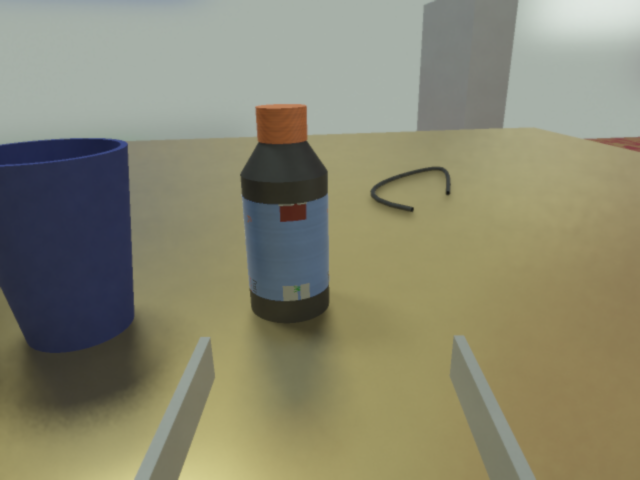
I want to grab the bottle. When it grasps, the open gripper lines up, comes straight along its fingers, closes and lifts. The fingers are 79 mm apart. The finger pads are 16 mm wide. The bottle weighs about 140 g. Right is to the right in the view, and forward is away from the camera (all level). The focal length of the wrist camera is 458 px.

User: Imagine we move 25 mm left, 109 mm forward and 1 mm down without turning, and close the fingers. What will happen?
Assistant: A finger catches its edge, and pushes it aside.
